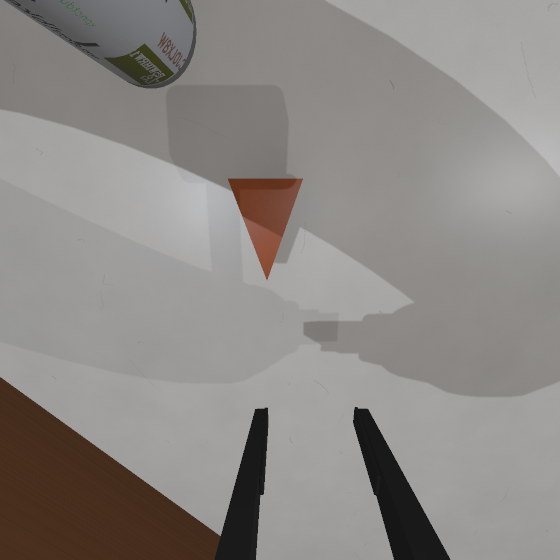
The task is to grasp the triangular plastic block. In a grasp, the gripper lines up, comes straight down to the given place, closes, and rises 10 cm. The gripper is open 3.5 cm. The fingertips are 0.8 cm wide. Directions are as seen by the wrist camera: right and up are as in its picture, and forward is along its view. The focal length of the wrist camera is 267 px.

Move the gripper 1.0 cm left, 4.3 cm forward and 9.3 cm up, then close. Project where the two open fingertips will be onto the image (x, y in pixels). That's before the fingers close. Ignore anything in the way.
(254, 215) and (315, 214)

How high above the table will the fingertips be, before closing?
0.9 cm

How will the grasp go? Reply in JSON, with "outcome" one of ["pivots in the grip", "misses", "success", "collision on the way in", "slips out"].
{"outcome": "collision on the way in"}
